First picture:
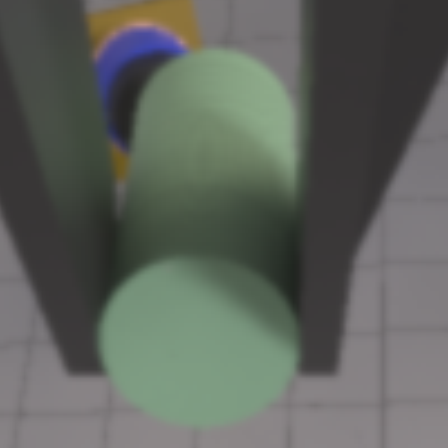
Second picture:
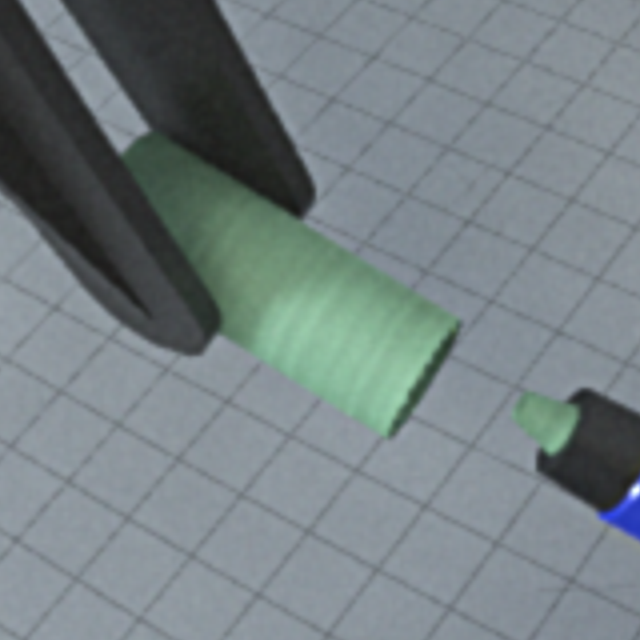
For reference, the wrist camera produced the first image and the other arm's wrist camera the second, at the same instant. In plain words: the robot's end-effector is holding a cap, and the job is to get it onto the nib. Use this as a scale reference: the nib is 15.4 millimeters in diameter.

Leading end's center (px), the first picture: [215, 124]
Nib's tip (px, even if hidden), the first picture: [170, 123]
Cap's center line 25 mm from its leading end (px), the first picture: [208, 220]
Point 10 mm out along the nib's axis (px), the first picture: [176, 133]
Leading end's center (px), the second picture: [426, 380]
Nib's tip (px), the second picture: [520, 405]
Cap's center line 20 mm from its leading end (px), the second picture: [302, 303]
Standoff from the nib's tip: 14.0 mm
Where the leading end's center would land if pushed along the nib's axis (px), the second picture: [512, 430]
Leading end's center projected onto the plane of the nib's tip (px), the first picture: [204, 110]
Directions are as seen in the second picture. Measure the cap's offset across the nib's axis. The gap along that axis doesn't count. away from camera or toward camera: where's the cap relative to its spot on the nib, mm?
toward camera, 3.1 mm
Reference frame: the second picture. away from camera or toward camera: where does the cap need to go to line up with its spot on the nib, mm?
away from camera, 3.1 mm
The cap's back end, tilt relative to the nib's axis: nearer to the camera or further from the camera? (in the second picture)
Further
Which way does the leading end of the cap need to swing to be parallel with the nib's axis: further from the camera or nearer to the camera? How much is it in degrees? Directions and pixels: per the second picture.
18.2° further
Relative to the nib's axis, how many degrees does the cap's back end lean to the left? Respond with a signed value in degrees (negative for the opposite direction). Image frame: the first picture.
7.7
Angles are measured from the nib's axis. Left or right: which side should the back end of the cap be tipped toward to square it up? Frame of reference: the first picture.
Right
